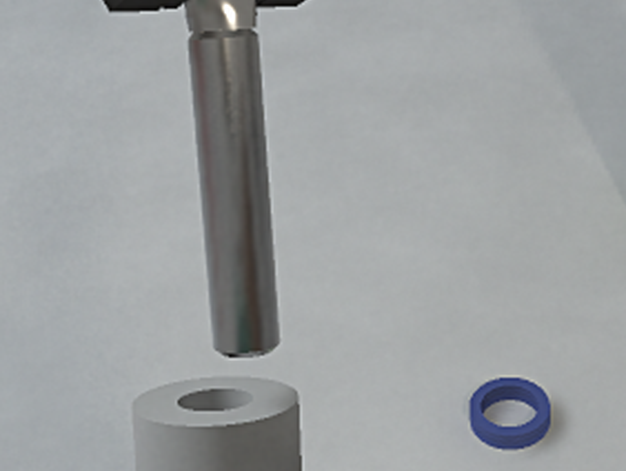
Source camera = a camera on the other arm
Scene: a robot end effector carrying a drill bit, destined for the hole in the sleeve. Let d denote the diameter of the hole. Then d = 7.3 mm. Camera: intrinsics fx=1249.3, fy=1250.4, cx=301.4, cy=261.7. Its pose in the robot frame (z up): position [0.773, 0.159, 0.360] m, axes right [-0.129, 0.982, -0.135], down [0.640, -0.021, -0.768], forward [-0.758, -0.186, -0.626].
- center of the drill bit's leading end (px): (247, 350)
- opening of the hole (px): (215, 399)
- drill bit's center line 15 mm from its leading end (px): (234, 188)
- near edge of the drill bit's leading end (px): (247, 357)
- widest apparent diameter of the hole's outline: 77 px
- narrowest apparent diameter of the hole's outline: 22 px
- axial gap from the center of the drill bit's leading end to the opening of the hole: 5.4 mm
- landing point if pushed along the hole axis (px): (249, 406)
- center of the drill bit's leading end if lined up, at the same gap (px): (212, 344)
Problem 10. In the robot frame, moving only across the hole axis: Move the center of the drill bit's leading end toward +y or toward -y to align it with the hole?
-y
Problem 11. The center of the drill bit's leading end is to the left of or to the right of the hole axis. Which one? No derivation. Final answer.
right
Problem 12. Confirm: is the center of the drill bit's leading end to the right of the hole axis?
yes
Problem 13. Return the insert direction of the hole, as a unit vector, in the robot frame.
[0.48, -0.01, -0.88]
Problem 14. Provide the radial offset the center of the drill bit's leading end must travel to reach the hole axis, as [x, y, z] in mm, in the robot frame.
[-1.8, -3.8, -0.9]
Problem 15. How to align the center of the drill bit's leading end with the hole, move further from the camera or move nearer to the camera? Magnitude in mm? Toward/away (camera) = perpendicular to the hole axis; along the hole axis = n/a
further, 2.9 mm
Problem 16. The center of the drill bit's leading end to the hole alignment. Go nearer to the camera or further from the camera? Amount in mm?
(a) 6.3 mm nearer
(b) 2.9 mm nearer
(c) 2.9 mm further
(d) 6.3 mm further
c
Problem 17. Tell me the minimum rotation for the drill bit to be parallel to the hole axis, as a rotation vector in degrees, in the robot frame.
[-1, -1, -1]
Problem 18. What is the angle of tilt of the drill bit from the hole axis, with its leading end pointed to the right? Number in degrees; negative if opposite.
1.4
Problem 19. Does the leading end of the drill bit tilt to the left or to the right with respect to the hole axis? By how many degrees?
right, 1.4°
